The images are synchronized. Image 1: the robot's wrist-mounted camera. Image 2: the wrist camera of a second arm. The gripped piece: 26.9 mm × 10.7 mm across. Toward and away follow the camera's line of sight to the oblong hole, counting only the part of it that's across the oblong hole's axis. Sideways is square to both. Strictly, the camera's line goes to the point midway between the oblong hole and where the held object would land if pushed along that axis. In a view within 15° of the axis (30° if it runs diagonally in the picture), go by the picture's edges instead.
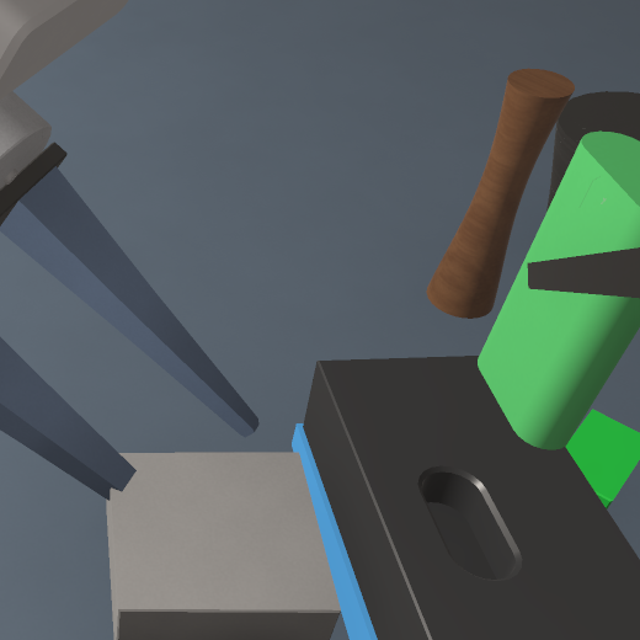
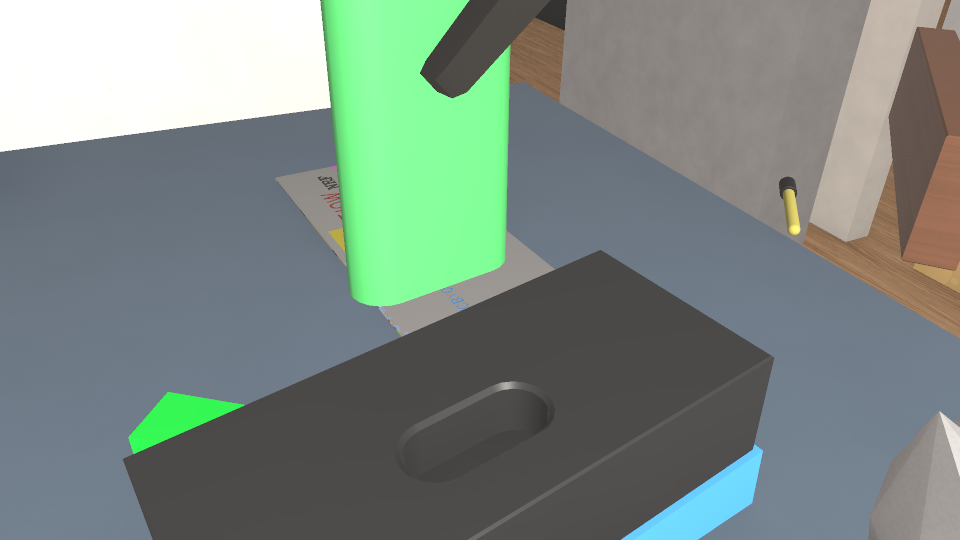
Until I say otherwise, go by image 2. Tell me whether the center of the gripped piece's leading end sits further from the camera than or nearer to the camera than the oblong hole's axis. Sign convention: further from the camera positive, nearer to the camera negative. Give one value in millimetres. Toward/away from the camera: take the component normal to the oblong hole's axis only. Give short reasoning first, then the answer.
Image 2: tip at (430, 271), oblong hole at (477, 428)
Image 1: tip at (521, 397), oblong hole at (467, 519)
Let g be the gap along the axis, d the offset away from image 2's camera, and s the offset to the right in image 2
s ≈ -5.9 mm
In image 2 it looks 24.5 mm out along the axis: 0.7 g + 0.71 d + 0.02 s = 24.5
In image 1 it looks 0.7 mm across the axis (right is positive): 0.99 d + 0.11 s = 0.7
Solving: g = 33.8 mm, d = 1.4 mm
=> +1.4
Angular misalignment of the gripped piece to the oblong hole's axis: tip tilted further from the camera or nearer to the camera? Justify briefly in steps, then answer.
If it were straight, the gripped piece would be seen about 56° from end-on
It's seen about 60° from end-on
Its tail end leans 60 - 56 = 4° further from the camera, so its tip points nearer to the camera
=> nearer
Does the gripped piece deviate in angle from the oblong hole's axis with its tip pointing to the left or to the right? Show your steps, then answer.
Tip at (430, 271)
30 mm back along its center line: (423, 82)
If it were straight, that would be at (413, 87)
The difference has a component of 10.5 px to the right
At about 7.37 px/mm, that's 10.5 / 7.37 = 1.4 mm
Its tail end leans asin(1.4 / 30) = 3° that way, so its tip points to the left
=> left
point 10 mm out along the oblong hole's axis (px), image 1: (479, 490)
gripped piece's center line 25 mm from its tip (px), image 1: (569, 309)
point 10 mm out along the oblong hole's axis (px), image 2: (474, 387)
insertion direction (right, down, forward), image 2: [0.04, 0.83, 0.55]
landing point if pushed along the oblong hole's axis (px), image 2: (444, 426)
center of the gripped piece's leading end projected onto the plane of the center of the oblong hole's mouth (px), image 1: (478, 503)
